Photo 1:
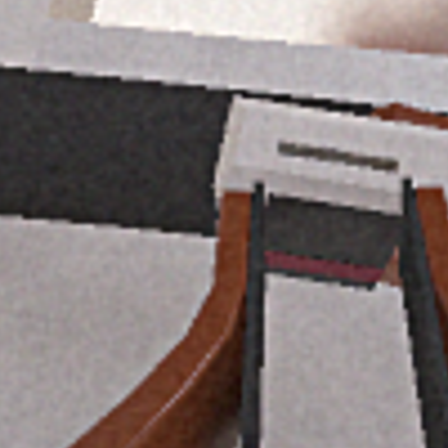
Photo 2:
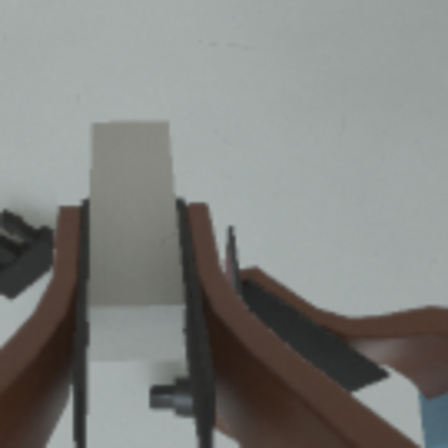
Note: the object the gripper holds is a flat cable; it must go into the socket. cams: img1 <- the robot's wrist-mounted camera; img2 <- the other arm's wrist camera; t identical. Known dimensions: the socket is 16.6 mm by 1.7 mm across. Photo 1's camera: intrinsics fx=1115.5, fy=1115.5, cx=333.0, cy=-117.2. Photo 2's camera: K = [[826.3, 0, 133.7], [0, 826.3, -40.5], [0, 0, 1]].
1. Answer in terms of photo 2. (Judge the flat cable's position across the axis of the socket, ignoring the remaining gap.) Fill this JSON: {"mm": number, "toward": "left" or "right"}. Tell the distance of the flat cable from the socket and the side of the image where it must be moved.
{"mm": 16.6, "toward": "left"}

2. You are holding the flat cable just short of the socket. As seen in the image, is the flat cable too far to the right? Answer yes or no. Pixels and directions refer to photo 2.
Yes

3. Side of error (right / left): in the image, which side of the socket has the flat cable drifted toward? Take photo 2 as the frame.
Right

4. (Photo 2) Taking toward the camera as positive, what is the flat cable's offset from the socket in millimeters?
-3.1 mm

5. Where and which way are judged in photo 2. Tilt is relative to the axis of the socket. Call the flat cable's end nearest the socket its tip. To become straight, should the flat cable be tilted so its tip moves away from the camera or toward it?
It should be tilted so its tip moves toward the camera.
